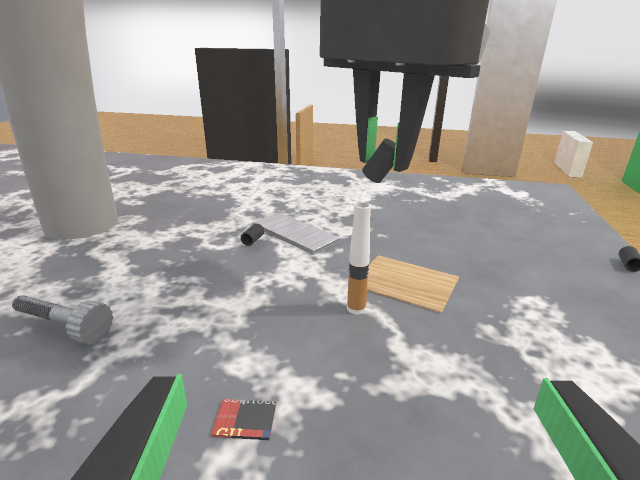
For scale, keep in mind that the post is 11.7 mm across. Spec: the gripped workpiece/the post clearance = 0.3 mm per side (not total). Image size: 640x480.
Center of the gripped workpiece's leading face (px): [371, 175]
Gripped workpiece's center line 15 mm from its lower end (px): [384, 158]
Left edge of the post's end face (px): [354, 204]
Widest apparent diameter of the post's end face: 17 px
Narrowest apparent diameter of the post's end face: 6 px
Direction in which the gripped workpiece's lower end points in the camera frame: [-0.50, 0.66, 0.57]
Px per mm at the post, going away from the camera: 0.5
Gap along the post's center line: 23 mm
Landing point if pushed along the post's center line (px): [369, 207]
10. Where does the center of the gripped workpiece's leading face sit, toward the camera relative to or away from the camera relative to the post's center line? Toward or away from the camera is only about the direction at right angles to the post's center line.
Toward
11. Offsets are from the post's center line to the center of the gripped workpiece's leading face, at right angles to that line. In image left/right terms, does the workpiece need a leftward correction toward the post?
Yes
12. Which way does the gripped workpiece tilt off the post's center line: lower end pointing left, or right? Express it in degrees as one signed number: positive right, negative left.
-31
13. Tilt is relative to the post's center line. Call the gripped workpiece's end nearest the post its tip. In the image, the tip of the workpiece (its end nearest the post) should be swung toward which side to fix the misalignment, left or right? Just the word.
right
